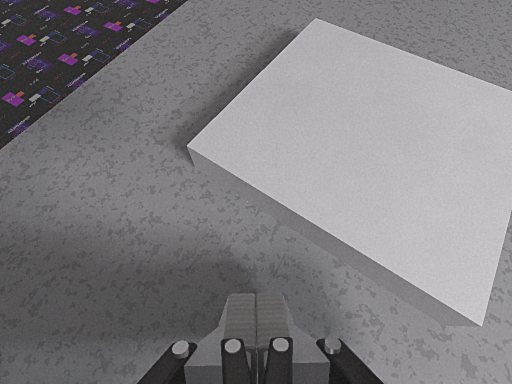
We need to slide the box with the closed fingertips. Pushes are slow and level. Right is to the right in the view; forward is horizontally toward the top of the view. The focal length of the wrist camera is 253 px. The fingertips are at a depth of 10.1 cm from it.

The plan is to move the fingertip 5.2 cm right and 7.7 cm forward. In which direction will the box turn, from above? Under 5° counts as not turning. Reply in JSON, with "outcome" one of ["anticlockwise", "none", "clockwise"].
{"outcome": "none"}
